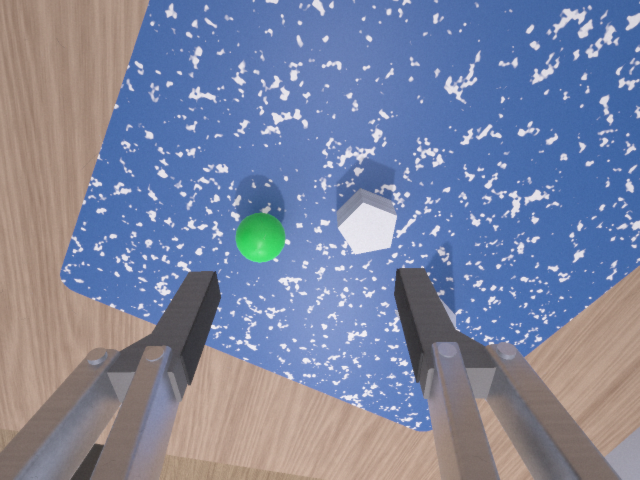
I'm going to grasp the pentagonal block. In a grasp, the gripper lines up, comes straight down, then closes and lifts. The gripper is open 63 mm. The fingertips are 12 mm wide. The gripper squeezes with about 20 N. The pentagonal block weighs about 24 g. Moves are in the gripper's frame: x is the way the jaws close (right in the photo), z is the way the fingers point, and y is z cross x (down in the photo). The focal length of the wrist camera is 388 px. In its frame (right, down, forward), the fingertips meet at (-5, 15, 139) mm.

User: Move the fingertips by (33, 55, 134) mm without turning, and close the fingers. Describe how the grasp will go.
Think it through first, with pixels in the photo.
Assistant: Open fingertips: (317, 232) and (404, 231)
Their height above the table: 11 mm
Way in: clear.
The fingers overlap it by 13 mm from their tips.
Width at the pads: 35 mm
Once gripped, the pads press on it about 20° from head-on.
Weight: about 24 g
Center of mass: (366, 221), 9 mm horizontally from the middle of where it's gripped
The pads can hold that.
Answer: It's held firmly, and lifts cleanly.
